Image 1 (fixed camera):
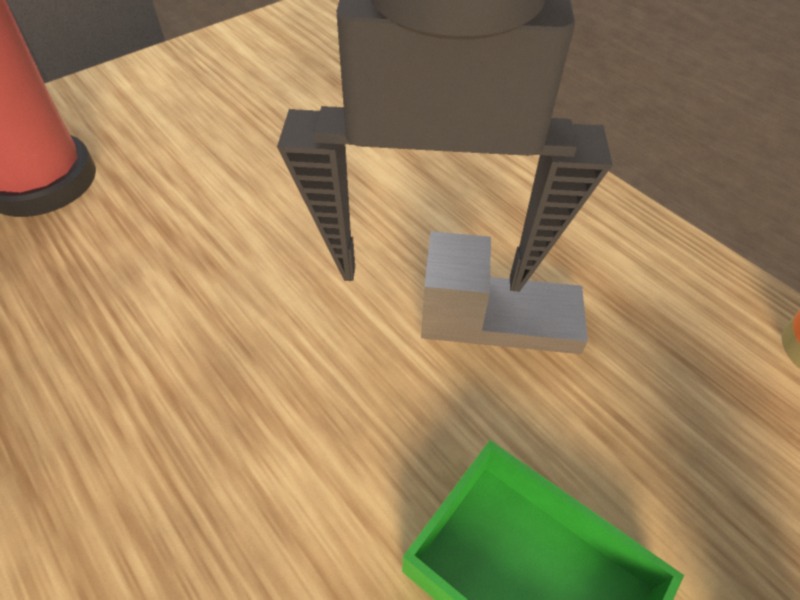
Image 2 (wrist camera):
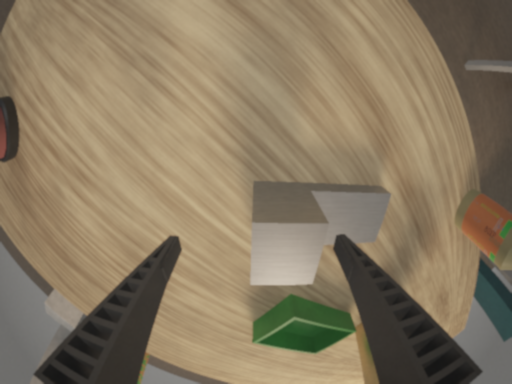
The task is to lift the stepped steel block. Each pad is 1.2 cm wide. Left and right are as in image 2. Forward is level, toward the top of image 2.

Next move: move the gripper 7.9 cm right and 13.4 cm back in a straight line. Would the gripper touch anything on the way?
No.
